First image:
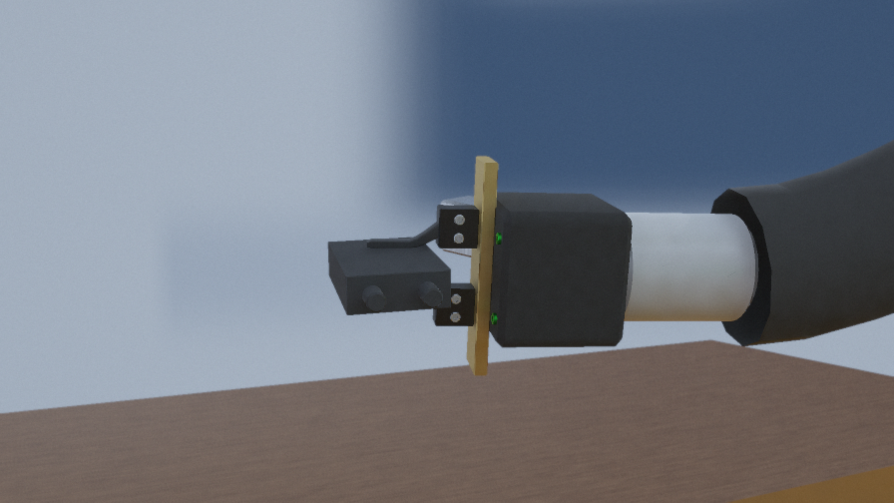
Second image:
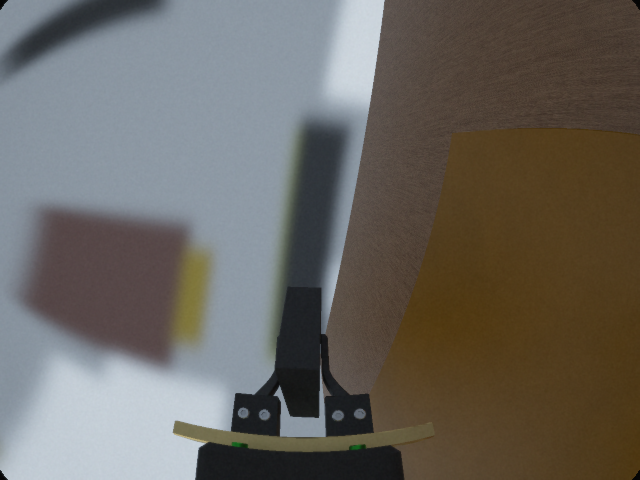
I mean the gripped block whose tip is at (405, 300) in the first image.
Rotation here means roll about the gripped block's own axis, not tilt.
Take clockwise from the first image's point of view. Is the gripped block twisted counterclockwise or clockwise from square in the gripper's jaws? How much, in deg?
Counterclockwise, 3°

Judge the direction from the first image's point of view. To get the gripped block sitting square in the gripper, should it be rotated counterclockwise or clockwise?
Clockwise

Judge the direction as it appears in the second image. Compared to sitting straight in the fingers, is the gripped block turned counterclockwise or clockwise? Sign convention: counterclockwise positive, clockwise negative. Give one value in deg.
-3

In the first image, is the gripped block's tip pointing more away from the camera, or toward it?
Toward
